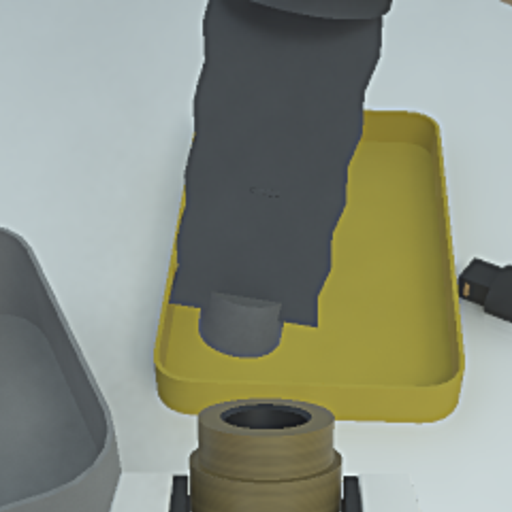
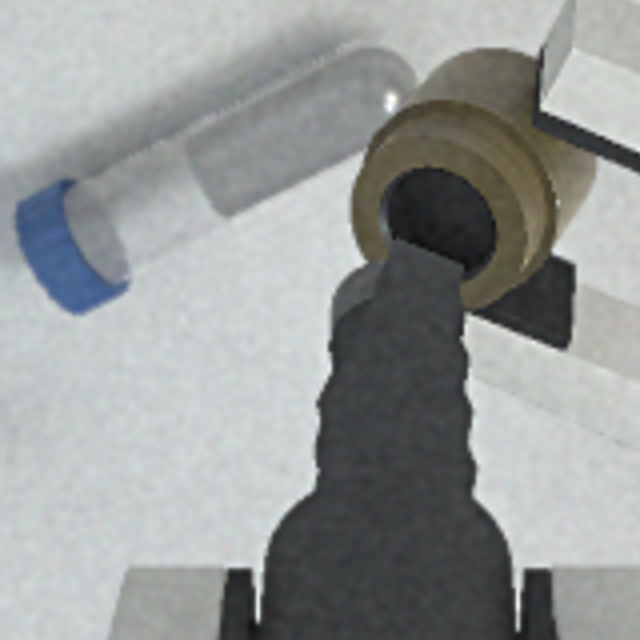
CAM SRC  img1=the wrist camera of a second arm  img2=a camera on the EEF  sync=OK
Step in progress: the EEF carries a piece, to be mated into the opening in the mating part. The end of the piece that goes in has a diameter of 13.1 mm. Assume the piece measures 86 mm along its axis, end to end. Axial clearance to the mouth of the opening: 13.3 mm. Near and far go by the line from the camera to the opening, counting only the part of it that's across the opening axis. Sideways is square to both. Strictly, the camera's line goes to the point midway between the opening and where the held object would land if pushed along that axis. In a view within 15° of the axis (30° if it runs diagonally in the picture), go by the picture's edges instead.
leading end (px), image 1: [238, 336]
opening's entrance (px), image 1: [266, 416]
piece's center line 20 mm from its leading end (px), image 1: [259, 217]
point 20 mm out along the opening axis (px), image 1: [266, 292]
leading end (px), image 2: [388, 310]
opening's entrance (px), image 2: [437, 226]
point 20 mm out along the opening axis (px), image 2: [374, 305]
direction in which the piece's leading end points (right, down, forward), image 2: [-0.03, -0.62, 0.78]
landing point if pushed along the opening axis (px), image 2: [428, 258]
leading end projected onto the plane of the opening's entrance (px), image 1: [239, 417]
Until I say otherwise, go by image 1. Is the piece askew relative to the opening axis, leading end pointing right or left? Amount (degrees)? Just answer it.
left, 9 degrees
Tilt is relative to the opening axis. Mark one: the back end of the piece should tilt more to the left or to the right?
left
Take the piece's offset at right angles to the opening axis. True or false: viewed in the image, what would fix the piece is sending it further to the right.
True
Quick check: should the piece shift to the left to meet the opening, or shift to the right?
It should shift to the right.
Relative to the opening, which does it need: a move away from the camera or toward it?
away
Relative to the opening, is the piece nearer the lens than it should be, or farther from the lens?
Nearer
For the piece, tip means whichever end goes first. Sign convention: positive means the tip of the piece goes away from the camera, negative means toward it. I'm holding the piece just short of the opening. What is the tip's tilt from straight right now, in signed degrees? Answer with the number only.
20
